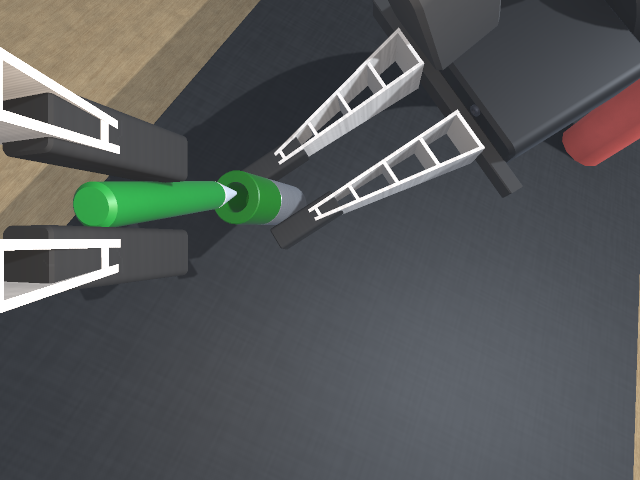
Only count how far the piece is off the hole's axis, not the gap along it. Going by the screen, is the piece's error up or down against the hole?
The error is up on the screen.
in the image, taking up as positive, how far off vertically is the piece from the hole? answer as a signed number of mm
+1 mm
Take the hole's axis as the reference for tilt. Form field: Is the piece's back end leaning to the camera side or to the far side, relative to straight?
The back end leans 10° to the camera side.
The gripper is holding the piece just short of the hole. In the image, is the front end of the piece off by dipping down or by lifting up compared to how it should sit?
up
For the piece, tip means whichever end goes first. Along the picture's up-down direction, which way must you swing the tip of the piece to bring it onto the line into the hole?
Downward
